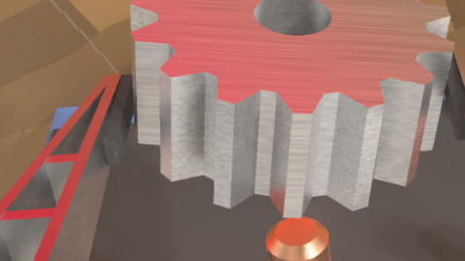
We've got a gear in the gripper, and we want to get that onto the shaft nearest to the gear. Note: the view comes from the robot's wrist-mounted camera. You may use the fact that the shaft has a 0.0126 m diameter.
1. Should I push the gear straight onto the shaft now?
Not yet. Swing the gear's rear end 8.3° left and 2.4° to the far side, pivoting on its leading end. Then push it straight on.
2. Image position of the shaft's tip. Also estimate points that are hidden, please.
(296,231)
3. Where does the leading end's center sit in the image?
(284,112)
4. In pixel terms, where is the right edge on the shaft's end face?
(317,228)
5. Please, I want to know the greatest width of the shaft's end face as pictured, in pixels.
43 px
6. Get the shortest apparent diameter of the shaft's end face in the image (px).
29 px
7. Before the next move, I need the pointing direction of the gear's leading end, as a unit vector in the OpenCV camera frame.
[-0.07, 0.81, 0.58]
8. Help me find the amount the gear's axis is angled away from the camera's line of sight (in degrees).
52.6°
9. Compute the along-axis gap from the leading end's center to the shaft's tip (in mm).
29 mm
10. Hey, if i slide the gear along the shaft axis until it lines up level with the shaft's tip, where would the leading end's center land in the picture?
(296,231)
